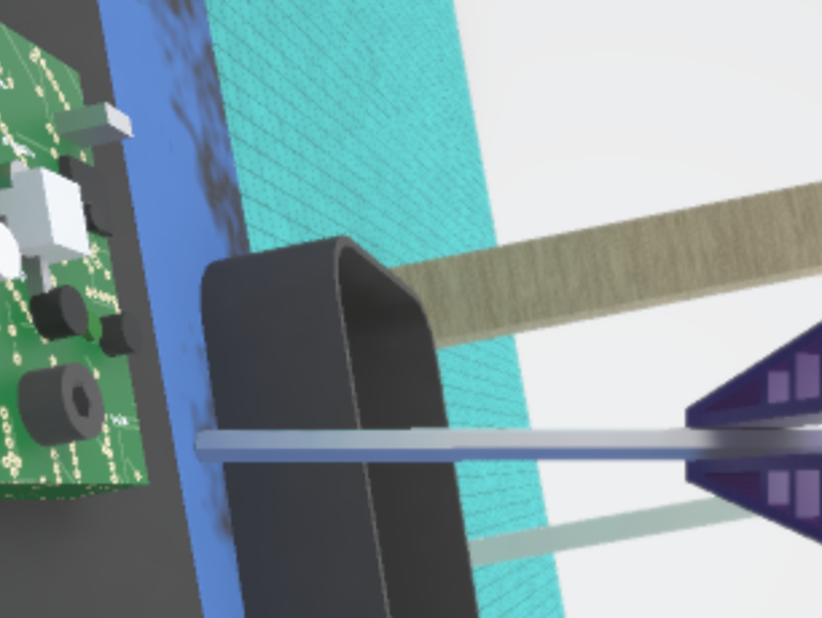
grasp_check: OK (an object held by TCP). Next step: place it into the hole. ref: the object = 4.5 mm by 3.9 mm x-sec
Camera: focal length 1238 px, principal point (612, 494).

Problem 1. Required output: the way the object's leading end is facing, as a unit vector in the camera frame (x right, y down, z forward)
[-1.00, 0.00, 0.10]
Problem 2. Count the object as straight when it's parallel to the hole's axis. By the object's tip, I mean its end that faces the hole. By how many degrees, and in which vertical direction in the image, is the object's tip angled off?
10° up
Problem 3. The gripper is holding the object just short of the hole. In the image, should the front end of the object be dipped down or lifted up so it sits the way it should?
down
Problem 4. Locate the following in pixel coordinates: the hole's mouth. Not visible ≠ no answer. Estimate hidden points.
(83, 400)
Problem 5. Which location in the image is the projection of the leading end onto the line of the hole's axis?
(198, 378)
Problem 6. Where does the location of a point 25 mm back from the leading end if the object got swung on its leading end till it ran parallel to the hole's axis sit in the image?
(380, 412)
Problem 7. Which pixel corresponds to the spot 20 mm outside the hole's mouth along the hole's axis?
(221, 373)
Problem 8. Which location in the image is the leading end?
(200, 446)
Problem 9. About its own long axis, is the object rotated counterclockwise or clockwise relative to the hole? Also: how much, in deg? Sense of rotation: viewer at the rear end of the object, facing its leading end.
Unclear from this view: somewhere between 18 deg clockwise and 19 deg counterclockwise. A closer look or another angle would help.
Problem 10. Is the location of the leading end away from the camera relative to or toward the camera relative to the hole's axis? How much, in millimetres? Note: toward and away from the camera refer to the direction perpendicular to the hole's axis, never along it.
4 mm toward
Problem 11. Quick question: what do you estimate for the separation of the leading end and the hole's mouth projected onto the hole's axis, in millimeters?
17
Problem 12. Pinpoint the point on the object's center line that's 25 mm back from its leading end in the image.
(383, 445)
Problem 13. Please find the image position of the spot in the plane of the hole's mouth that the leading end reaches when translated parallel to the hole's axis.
(84, 468)
